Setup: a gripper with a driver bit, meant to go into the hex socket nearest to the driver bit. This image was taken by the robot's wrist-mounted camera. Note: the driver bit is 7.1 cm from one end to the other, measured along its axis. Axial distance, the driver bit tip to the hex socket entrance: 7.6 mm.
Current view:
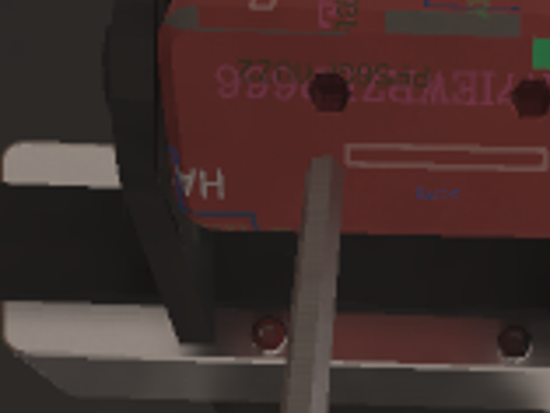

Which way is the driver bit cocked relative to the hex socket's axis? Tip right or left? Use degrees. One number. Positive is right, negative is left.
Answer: -2
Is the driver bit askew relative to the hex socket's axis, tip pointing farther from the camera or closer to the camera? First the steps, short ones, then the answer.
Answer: If it were straight, the driver bit would be seen about 24° from end-on
It's seen about 29° from end-on
Its back end leans 29 - 24 = 5° farther from the camera, so its tip points closer to the camera
Answer: closer
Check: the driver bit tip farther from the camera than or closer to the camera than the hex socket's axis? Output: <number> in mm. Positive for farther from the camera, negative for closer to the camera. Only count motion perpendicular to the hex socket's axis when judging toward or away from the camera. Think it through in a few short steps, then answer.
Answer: Tip at [325, 171], hex socket at [328, 93]
Gap along the axis ≈ 7.6 mm
Pushed straight in, it lands at [331, 135]
Its miss has a component of 40.2 px farther from the camera
Scale that way ≈ 11.12 px/mm
Offset = 40.2 / 11.12 = 3.6 mm
Answer: 3.6
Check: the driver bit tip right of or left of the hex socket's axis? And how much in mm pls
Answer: right, 0.9 mm
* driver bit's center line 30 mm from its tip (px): [306, 379]
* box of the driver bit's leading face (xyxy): [306, 154, 344, 187]
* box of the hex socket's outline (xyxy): [307, 73, 349, 112]
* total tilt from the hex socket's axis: 5°
